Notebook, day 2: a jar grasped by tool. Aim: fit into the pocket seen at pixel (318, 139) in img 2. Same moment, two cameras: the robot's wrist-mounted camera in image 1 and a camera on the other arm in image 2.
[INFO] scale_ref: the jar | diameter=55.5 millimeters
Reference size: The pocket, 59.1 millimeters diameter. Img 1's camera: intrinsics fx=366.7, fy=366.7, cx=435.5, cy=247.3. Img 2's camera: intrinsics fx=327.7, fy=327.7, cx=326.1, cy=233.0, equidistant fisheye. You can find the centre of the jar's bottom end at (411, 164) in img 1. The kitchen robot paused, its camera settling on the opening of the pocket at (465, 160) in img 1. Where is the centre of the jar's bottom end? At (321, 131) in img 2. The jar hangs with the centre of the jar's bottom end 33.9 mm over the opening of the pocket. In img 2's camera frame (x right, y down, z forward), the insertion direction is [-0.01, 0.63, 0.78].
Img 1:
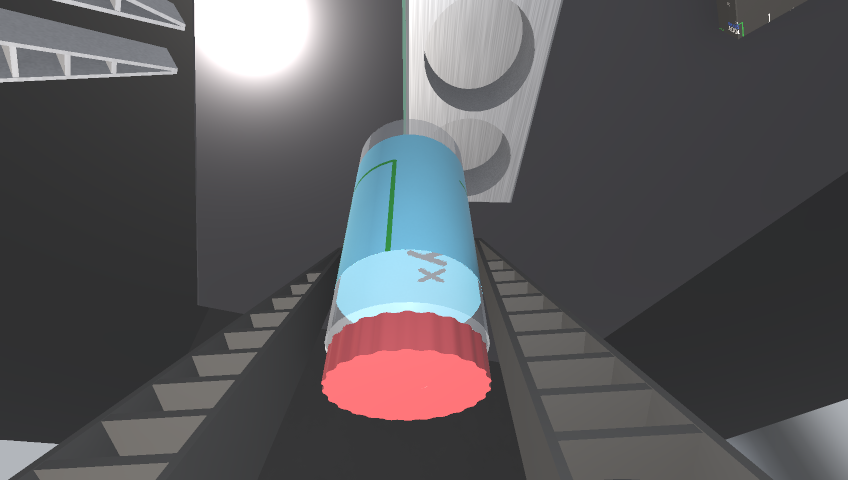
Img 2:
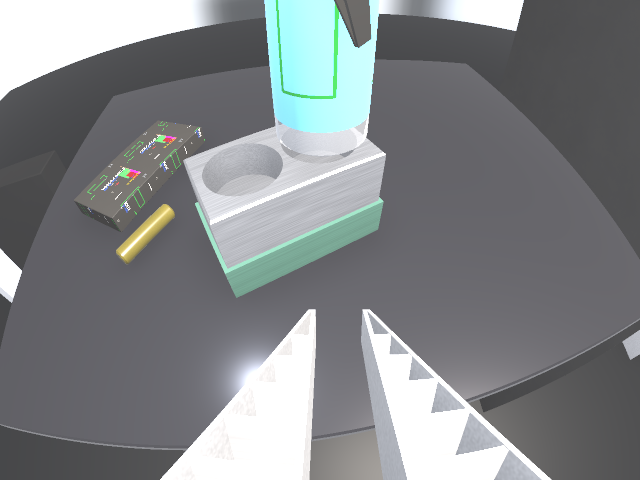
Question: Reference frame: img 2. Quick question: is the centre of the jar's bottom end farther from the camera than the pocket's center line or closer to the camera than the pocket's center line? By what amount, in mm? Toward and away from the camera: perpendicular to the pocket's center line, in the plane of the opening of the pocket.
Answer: 40 mm closer
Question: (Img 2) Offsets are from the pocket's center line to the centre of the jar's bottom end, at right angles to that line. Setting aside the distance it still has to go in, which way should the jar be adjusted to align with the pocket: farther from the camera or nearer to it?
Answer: Farther
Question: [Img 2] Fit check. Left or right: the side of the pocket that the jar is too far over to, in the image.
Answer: Right
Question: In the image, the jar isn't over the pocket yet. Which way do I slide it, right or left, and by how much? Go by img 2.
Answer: Left, 2 mm
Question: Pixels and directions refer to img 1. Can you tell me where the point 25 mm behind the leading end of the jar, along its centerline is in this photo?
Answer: (411, 192)
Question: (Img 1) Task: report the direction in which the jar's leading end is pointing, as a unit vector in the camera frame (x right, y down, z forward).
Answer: [-0.04, -0.72, 0.69]
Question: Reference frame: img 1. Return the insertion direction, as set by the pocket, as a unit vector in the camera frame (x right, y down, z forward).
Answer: [-0.04, -0.72, 0.69]
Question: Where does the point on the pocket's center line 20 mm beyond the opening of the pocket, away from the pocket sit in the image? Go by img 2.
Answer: (318, 117)
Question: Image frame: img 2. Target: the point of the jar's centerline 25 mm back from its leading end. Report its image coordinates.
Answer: (321, 95)
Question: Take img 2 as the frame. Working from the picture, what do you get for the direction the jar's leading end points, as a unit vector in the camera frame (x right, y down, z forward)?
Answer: [-0.01, 0.63, 0.78]
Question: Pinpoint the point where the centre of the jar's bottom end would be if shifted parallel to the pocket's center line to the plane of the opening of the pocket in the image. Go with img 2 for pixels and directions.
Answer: (321, 172)
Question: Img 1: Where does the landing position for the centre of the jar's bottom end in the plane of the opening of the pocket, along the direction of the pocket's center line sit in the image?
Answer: (412, 134)
